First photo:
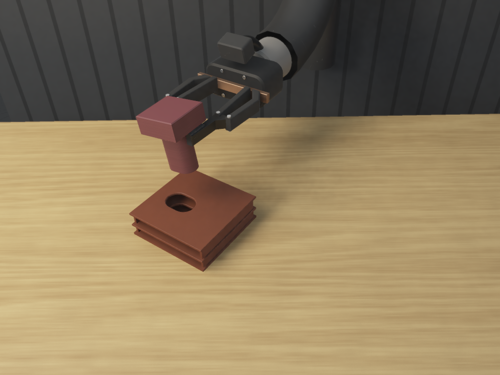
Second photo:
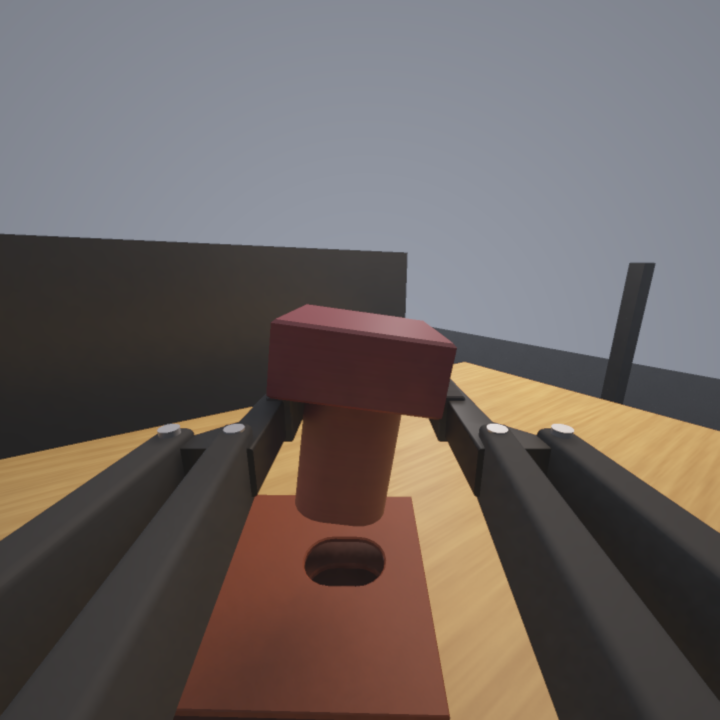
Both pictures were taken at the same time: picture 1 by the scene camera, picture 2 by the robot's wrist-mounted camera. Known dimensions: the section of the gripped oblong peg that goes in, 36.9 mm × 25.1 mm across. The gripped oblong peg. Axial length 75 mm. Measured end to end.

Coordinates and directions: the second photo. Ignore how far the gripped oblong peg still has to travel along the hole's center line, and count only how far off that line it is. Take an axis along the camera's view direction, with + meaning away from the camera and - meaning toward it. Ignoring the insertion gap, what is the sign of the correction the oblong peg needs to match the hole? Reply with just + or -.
+
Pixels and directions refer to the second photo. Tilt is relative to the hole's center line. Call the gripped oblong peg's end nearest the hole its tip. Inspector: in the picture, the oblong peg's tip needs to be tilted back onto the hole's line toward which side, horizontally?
Right
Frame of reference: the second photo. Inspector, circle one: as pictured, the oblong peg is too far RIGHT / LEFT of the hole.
Left
